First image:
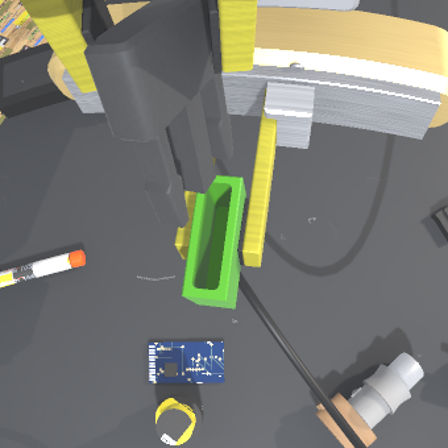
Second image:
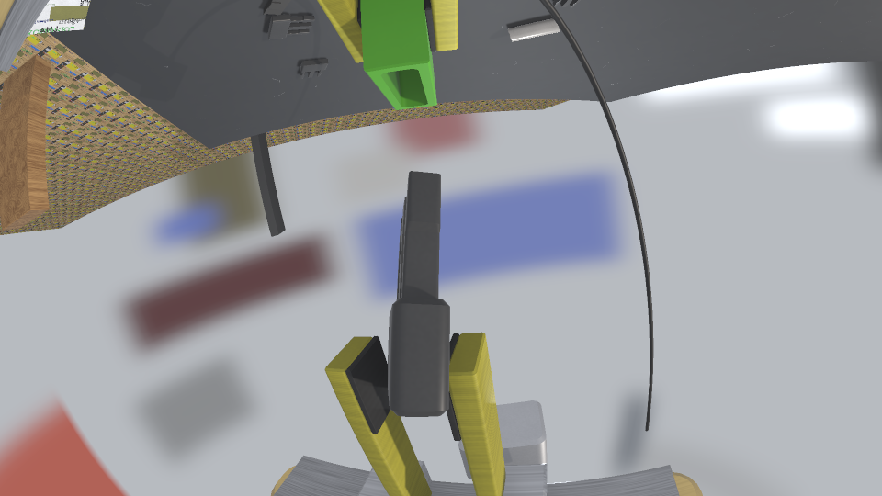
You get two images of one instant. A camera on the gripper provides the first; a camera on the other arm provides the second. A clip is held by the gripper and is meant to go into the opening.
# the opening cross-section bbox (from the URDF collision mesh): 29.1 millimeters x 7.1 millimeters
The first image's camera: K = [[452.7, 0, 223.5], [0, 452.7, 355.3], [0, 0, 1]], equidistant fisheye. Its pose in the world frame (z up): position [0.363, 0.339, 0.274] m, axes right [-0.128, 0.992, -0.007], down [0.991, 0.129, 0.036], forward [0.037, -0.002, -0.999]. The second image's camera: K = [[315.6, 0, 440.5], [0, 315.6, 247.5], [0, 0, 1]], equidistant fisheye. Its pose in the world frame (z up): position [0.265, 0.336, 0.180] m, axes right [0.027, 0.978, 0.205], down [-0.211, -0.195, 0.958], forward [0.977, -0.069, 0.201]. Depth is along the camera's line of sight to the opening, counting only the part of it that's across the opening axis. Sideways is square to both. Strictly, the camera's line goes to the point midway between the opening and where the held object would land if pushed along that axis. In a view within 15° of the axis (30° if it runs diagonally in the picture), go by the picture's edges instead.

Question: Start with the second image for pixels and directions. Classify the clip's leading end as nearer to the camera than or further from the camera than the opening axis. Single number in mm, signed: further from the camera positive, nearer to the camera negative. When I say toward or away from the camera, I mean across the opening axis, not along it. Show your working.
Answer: The second image: leading end at (417, 201), opening at (408, 91)
The first image: leading end at (198, 185), opening at (212, 234)
Let g be the gap along the axis, d the offset away from the second image's camera, and s the offset to the right in the second image
s ≈ -0.4 mm
In the second image it looks 22.8 mm out along the axis: 0.96 g + 0.29 d = 22.8
In the first image it looks 10.5 mm out along the axis: 0.28 g - 0.71 d - 0.65 s = 10.5
Solving: g = 25.1 mm, d = -4.5 mm
Answer: -4.5
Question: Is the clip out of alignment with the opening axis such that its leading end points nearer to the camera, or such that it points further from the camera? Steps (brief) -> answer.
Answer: If it were straight, the clip would be seen about 93° from end-on
It's seen about 65° from end-on
Its rear end leans 93 - 65 = 28° nearer to the camera, so its leading end points further from the camera
Answer: Further
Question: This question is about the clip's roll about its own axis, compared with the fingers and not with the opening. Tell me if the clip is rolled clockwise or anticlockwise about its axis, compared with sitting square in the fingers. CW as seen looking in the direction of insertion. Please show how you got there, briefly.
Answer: Across its leading end, its midline runs from (404, 200) to (430, 202)
Square in the fingers, that would run from (405, 203) to (430, 199)
So it's rolled about 28° clockwise
Answer: Clockwise
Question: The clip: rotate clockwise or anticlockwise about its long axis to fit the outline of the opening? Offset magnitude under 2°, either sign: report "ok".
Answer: Anticlockwise
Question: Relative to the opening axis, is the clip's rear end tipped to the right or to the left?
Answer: Left
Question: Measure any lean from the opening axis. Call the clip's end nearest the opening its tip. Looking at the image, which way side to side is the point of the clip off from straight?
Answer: Right
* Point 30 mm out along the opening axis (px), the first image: (190, 198)
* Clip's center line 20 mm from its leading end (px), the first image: (180, 104)
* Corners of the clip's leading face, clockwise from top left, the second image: (409, 170), (441, 173), (423, 223), (400, 221)
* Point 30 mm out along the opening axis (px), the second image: (421, 221)
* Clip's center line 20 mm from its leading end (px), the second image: (413, 296)
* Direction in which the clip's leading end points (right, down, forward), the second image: [0.02, -0.96, 0.29]
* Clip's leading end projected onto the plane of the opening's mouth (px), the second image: (406, 85)
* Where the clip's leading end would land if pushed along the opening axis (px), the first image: (214, 217)
